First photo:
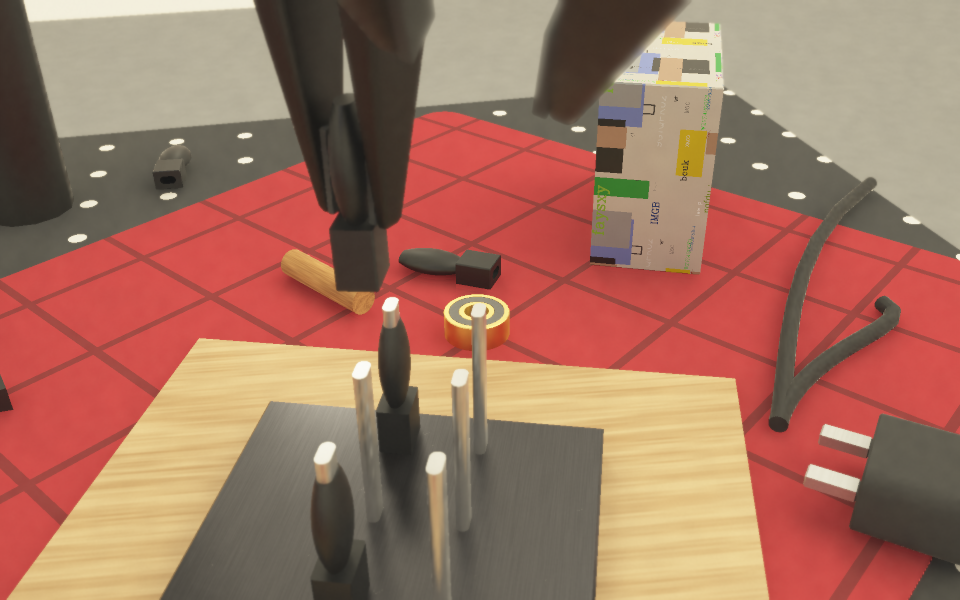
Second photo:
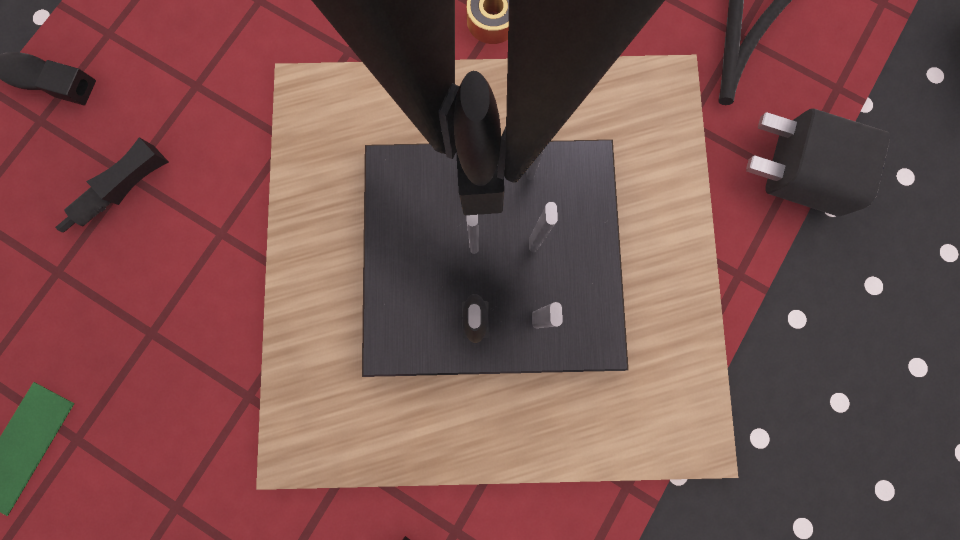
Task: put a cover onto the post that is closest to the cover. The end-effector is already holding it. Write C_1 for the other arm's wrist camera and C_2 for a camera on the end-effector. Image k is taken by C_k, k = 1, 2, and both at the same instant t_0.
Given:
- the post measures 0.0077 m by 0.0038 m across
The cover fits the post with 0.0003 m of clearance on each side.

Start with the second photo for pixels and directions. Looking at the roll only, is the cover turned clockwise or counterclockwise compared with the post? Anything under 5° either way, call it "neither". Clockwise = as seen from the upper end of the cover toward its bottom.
neither

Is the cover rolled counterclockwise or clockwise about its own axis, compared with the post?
Counterclockwise

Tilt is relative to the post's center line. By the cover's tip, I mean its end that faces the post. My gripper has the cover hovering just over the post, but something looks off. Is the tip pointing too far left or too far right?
Too far right.

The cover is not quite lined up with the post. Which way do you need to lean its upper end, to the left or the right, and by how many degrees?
To the right, 2°

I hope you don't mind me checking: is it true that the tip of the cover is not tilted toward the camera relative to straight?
No

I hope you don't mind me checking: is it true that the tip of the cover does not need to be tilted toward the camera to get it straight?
Yes

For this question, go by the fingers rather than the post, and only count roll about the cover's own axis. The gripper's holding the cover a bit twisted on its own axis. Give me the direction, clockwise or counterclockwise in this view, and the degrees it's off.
Counterclockwise, 27°

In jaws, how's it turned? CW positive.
-27°
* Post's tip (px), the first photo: (361, 369)
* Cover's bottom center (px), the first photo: (363, 278)
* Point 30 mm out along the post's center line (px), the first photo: (351, 269)
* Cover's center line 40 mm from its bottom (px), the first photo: (346, 120)
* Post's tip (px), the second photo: (472, 214)
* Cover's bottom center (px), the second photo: (481, 188)
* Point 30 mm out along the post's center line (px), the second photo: (470, 184)
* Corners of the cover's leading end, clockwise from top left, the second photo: (460, 164), (499, 161), (503, 213), (463, 216)
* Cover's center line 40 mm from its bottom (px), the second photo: (476, 110)
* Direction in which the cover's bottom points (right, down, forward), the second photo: [0.03, 0.17, 0.98]
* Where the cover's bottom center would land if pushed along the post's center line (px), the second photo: (481, 215)
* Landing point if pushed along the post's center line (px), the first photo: (372, 371)

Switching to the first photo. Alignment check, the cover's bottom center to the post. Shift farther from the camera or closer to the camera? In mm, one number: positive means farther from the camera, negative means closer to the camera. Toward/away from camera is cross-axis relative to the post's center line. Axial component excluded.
+1.2
